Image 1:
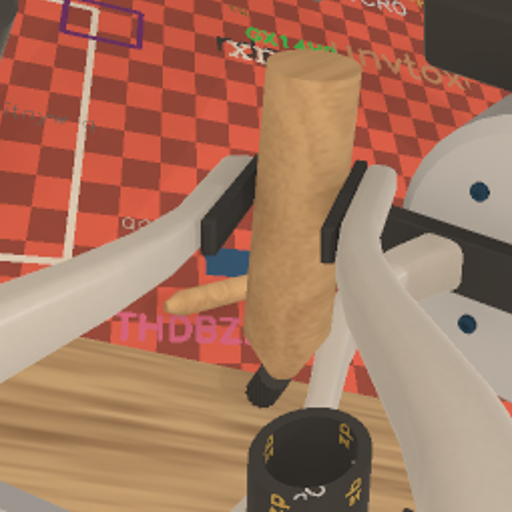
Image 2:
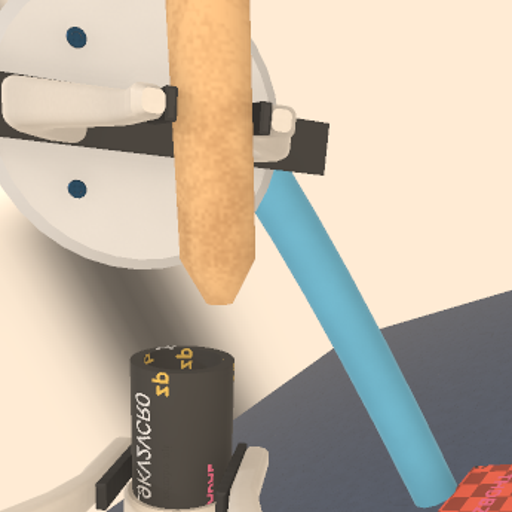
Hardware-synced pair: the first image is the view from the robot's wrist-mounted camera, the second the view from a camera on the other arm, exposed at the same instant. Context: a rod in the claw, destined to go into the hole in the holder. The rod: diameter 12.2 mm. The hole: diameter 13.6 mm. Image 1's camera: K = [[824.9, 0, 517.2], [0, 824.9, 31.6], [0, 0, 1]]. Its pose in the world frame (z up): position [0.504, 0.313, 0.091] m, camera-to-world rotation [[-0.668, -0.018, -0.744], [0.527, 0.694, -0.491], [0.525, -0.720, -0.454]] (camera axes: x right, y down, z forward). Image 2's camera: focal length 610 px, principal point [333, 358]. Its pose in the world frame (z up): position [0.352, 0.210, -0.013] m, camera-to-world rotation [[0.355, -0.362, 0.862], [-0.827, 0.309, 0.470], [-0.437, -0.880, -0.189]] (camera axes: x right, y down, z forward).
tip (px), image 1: [283, 369]
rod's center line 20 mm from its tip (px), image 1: [296, 248]
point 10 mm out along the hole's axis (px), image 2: [183, 301]

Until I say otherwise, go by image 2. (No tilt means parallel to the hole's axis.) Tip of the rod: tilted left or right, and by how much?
Right by 3°

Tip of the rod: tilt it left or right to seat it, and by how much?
Left by 3°

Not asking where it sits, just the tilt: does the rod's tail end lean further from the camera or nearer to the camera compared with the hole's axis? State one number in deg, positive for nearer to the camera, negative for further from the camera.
0

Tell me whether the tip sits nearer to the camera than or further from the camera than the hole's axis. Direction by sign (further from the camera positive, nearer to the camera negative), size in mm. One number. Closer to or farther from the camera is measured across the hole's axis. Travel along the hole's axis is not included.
-2.4

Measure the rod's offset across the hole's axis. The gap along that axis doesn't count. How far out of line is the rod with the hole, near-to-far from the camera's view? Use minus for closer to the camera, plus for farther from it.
-2.4 mm
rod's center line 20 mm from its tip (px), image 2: [214, 177]
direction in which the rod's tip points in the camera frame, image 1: [-0.16, 0.95, 0.27]
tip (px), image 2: [219, 302]
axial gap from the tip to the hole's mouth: 10.5 mm
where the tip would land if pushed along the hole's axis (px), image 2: [218, 362]
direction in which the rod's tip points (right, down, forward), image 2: [-0.01, 0.96, 0.28]
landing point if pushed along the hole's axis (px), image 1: [281, 428]
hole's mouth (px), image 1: [311, 450]
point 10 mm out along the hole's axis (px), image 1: [314, 391]
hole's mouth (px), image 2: [183, 358]

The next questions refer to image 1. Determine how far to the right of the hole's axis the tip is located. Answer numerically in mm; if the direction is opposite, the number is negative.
-4.4

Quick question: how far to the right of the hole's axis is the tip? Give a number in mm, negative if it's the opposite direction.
-4.4
